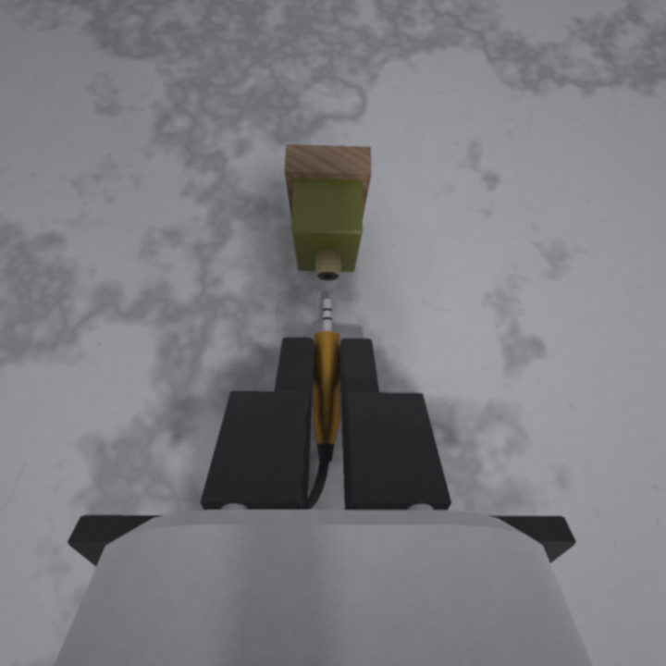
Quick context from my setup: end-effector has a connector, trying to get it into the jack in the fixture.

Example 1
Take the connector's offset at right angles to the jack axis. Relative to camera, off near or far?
Far
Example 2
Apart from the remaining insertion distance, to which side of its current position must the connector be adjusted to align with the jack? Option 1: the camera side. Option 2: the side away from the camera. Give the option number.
1
